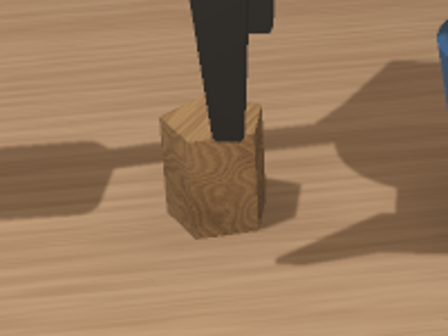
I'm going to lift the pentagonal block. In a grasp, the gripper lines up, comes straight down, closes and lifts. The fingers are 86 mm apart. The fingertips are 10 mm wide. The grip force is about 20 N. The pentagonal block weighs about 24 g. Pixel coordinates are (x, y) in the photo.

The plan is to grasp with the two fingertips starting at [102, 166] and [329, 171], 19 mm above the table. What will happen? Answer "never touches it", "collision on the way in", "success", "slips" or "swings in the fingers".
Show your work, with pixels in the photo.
Way in: clear.
The fingers overlap it by 22 mm from their tips.
Width at the pads: 36 mm
Once gripped, the pads press on it head-on.
Weight: about 24 g
Center of mass: [216, 166], 3 mm horizontally from the middle of where it's gripped
The pads can hold that.
Answer: success
